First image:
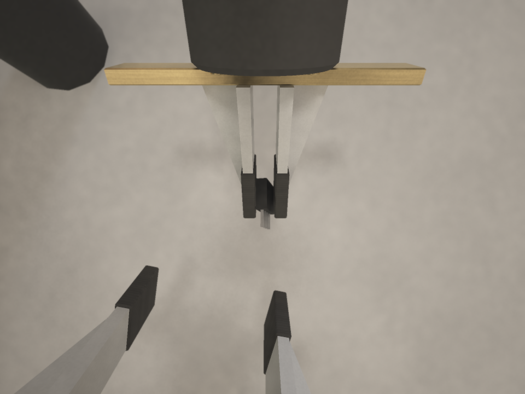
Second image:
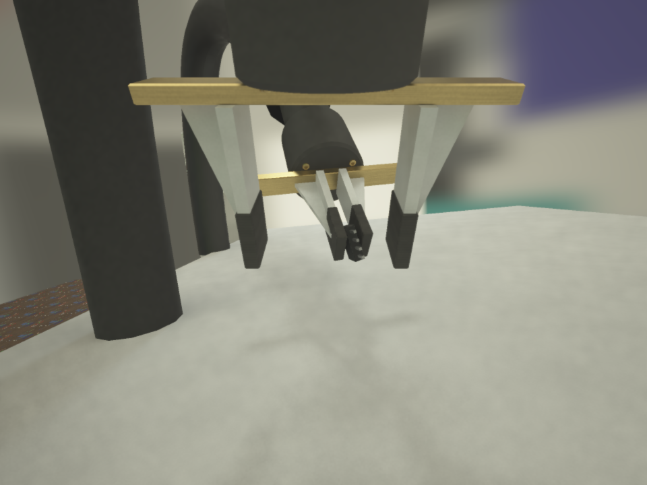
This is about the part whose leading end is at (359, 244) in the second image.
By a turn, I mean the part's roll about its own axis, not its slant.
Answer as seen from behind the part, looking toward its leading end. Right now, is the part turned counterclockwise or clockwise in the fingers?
clockwise
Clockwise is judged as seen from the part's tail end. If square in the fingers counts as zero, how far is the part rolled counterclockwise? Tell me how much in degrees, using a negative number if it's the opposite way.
-13
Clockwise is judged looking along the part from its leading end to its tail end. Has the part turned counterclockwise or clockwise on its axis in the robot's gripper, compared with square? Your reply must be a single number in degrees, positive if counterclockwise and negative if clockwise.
13
